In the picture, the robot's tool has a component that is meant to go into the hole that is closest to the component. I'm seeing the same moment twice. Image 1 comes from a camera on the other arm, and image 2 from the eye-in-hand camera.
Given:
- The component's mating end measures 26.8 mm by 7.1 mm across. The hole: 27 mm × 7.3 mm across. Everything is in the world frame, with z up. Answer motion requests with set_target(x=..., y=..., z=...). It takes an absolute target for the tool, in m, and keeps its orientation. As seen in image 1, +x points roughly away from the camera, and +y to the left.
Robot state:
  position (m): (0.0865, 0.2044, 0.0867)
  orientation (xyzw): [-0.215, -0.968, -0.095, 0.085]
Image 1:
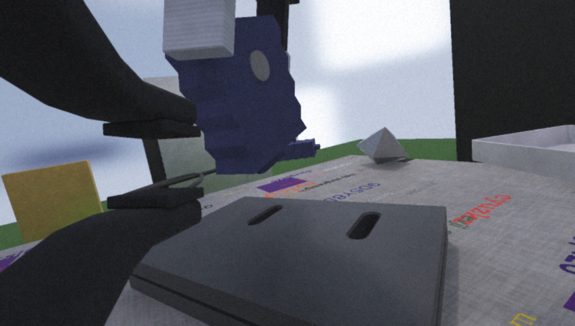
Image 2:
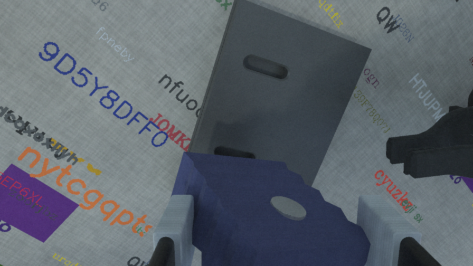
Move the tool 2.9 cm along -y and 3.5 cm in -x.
set_target(x=0.0515, y=0.1754, z=0.0867)
